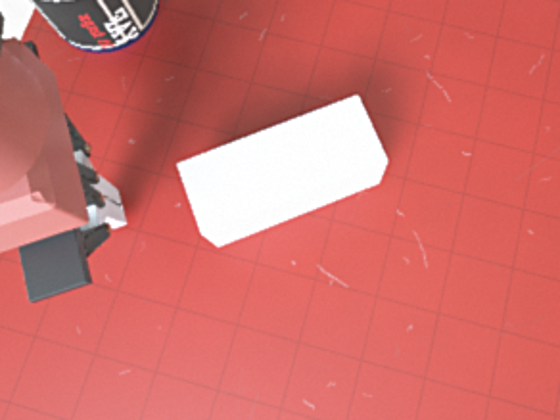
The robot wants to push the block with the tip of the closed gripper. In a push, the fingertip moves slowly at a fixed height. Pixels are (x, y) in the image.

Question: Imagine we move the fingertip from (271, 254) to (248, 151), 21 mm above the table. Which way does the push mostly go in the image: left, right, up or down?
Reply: up

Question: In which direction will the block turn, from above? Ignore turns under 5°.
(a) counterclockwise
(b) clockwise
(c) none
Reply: b
